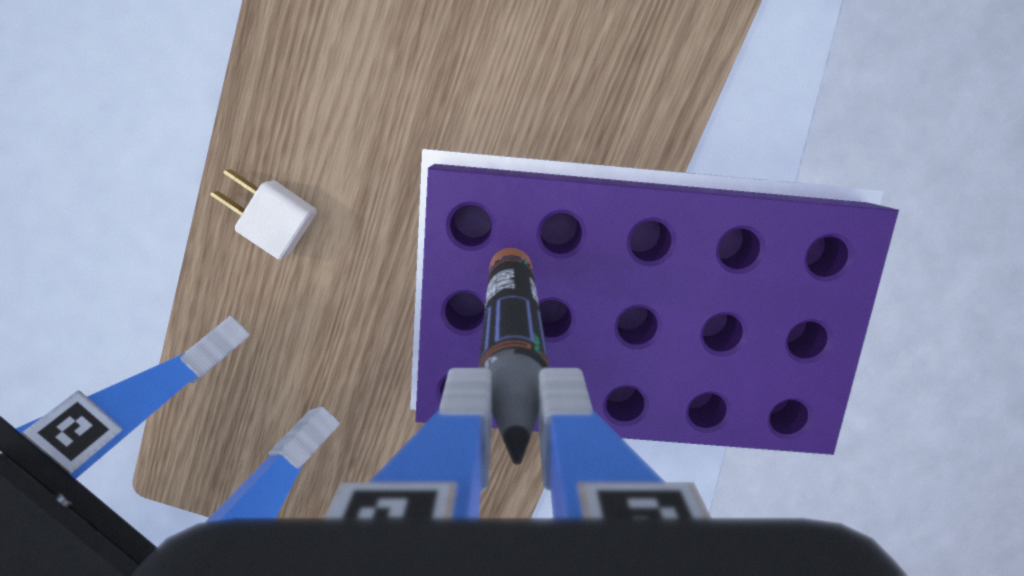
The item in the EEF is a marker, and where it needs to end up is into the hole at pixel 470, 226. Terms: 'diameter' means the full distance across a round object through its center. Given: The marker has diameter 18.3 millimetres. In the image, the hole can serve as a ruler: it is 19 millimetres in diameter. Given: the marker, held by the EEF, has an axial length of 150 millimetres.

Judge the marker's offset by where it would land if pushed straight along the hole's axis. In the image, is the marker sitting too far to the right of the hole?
Yes
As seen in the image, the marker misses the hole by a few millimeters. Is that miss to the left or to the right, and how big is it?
To the right, 18 mm
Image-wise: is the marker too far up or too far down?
Too far down
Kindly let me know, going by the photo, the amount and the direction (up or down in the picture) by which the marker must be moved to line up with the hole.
Up, 15 mm
